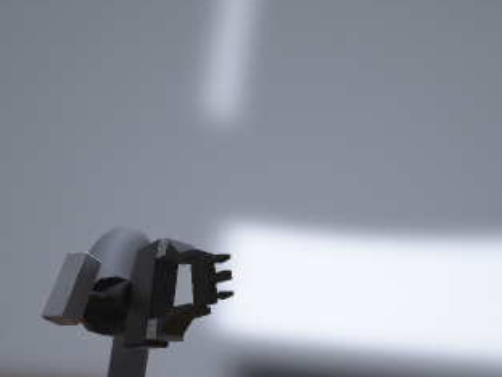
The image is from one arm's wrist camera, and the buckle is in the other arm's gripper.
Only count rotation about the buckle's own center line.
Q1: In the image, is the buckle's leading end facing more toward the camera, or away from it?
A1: toward
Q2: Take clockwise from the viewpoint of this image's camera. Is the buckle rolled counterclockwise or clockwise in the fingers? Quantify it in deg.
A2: 11.3° counterclockwise
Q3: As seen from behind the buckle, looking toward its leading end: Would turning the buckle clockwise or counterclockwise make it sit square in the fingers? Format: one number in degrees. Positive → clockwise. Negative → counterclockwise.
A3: -11.3
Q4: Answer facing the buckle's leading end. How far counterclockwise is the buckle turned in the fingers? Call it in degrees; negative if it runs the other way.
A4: +11.3
